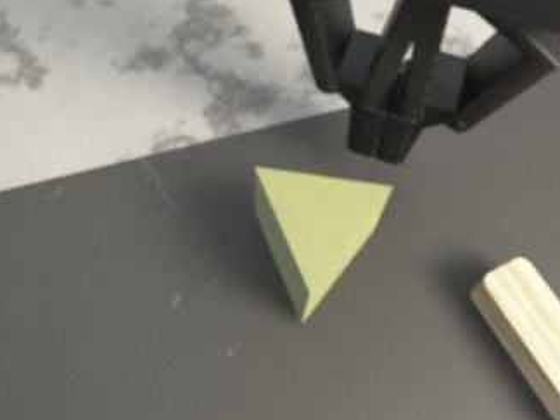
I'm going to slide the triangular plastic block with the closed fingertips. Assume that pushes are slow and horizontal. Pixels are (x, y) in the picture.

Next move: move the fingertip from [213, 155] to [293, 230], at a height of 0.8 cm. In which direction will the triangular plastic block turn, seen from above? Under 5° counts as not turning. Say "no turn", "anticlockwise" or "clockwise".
anticlockwise
